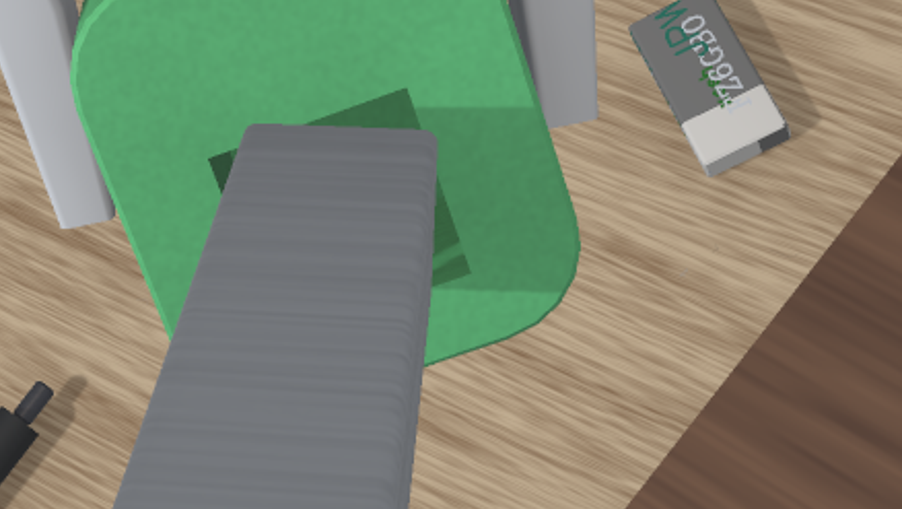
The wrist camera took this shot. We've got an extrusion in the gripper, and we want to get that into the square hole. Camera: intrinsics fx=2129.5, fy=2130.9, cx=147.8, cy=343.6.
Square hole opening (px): (340, 216)
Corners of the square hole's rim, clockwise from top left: (207, 158), (406, 87), (471, 273), (277, 340)
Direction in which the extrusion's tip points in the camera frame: [0.16, -0.43, 0.89]
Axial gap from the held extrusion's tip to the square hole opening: 4.5 mm
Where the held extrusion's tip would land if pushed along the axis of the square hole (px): (334, 198)
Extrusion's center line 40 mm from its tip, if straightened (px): (378, 428)

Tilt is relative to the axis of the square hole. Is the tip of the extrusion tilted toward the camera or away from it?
toward

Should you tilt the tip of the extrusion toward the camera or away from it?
away

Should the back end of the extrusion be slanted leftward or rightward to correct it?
It should be slanted rightward.

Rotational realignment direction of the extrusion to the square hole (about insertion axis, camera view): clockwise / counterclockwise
counterclockwise

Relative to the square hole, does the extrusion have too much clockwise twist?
Yes.

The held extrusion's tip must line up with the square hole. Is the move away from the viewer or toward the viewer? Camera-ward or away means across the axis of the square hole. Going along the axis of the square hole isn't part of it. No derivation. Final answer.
Away

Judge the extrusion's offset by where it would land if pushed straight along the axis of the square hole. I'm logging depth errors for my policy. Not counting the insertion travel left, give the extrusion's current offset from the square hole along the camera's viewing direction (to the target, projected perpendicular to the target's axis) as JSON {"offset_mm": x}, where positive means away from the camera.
{"offset_mm": -1.6}
